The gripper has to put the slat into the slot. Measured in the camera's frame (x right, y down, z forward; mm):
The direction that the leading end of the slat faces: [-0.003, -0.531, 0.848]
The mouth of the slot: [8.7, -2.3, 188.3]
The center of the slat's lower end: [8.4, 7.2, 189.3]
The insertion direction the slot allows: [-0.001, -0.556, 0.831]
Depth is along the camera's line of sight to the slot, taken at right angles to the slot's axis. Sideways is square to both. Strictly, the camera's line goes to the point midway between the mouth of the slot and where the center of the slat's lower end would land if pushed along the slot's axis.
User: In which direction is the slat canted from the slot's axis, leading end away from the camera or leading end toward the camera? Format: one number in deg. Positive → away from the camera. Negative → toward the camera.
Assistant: 2

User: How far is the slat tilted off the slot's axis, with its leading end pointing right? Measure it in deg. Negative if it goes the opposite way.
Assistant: 0

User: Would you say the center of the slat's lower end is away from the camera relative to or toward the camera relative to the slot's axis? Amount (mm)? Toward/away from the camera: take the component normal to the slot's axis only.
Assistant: away, 8.3 mm

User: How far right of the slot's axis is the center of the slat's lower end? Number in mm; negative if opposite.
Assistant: -1.0
